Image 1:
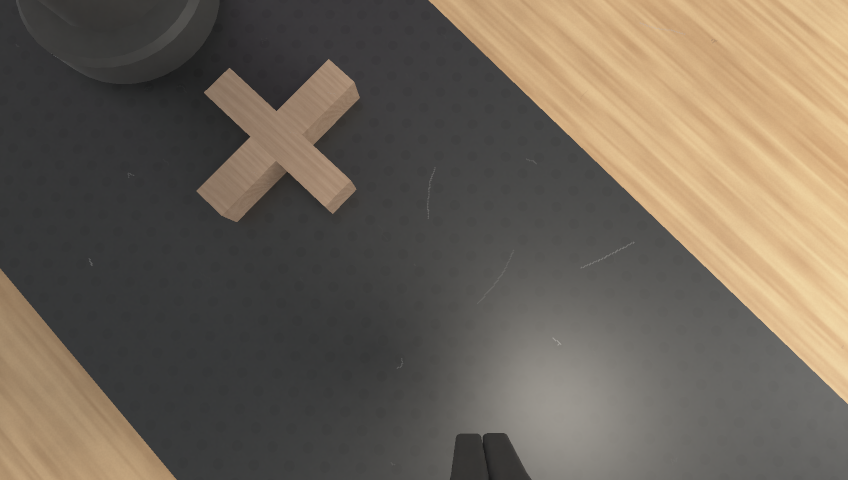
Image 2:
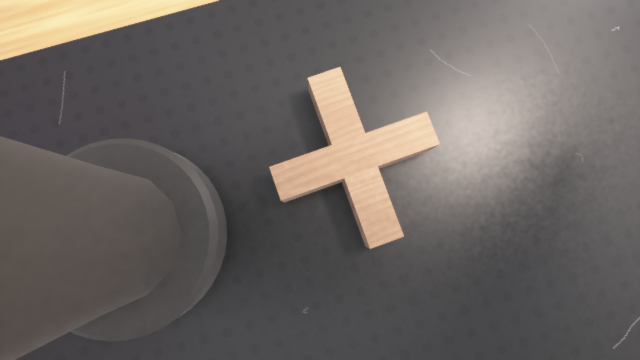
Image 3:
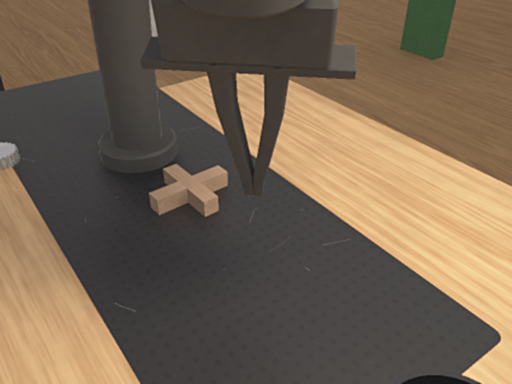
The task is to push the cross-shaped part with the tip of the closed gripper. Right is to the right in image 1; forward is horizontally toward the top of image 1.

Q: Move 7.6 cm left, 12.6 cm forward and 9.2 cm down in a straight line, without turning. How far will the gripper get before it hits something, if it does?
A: About 14.4 cm
